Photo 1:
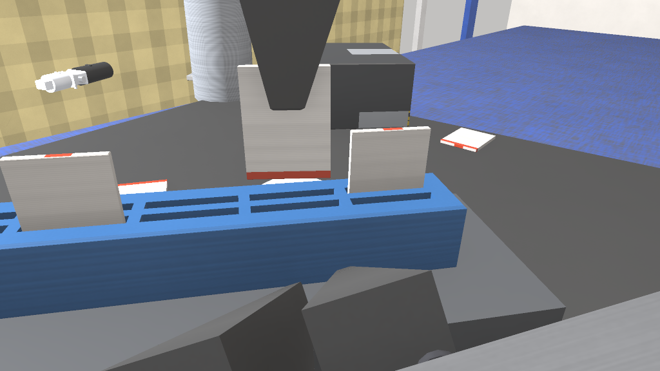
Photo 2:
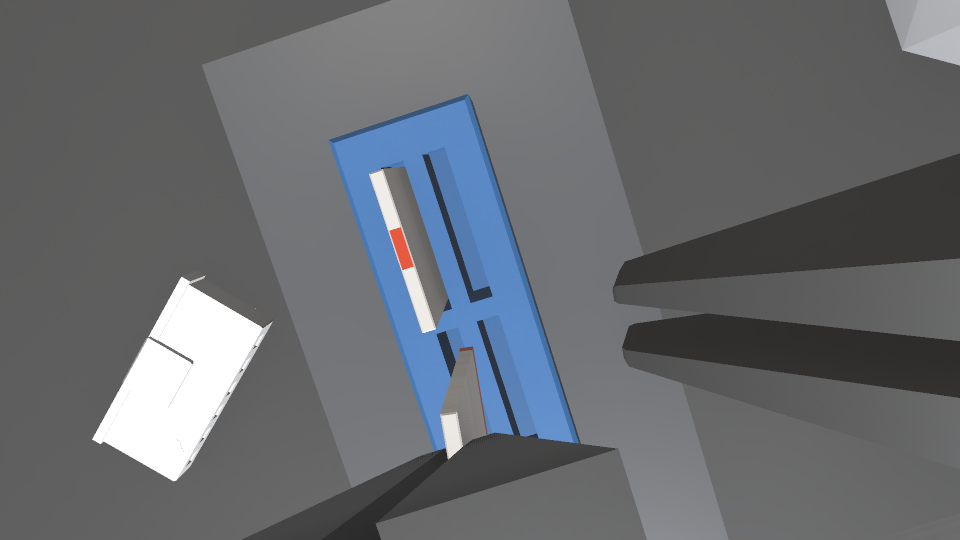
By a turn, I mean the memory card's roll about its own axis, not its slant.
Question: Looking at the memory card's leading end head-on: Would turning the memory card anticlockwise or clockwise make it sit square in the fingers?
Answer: clockwise
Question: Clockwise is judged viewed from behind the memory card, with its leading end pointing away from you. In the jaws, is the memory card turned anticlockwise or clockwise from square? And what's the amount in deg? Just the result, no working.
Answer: 9° clockwise
